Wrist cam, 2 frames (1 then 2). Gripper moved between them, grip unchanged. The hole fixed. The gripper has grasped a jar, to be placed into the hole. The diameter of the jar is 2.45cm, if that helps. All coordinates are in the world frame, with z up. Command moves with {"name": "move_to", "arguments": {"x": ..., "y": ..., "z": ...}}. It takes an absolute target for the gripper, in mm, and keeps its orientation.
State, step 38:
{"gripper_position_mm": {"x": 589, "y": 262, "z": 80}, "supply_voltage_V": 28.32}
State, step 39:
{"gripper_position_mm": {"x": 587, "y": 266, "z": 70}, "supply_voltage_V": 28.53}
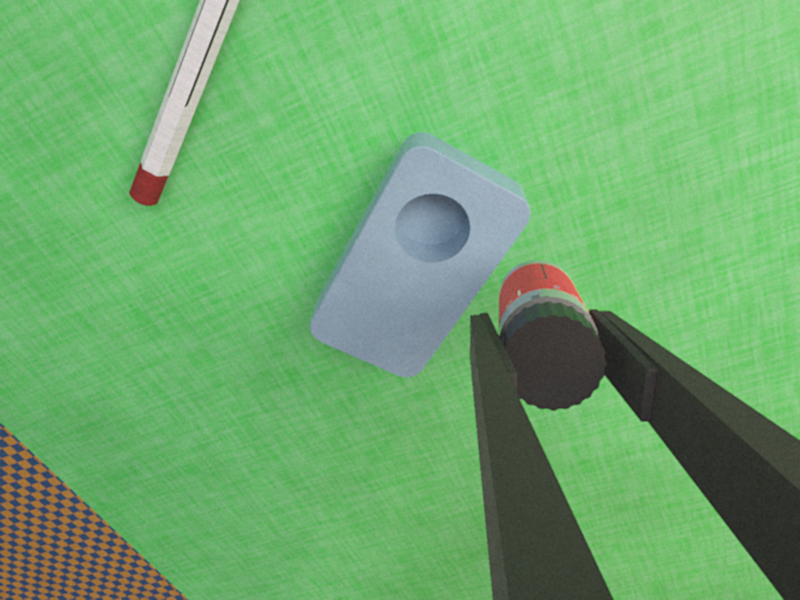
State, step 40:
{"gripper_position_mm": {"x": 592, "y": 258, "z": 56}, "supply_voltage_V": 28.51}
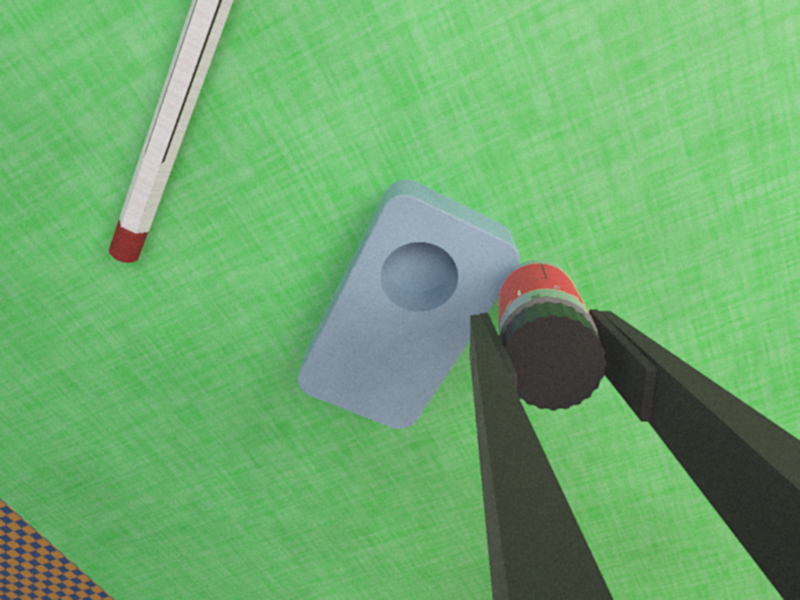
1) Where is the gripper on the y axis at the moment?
258
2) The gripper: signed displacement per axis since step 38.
{"x": 3, "y": -4, "z": -24}
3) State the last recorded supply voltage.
28.51 V
